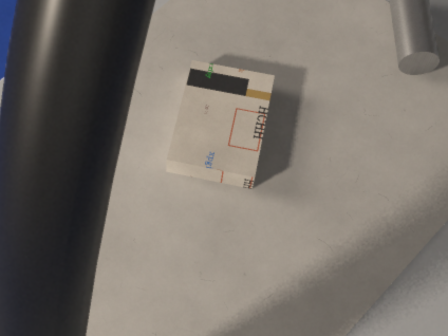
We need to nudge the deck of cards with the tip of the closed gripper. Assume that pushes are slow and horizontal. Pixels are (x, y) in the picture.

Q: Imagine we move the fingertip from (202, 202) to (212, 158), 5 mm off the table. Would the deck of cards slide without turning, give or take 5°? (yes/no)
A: yes
